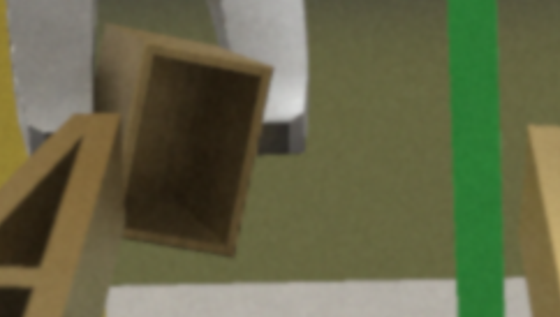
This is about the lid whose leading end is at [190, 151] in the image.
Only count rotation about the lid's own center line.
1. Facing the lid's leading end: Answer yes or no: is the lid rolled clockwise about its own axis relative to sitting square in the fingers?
yes
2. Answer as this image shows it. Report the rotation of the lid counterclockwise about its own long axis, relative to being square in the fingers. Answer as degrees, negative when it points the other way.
-14
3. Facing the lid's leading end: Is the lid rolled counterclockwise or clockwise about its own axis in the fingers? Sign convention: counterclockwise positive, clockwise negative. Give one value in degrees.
-14
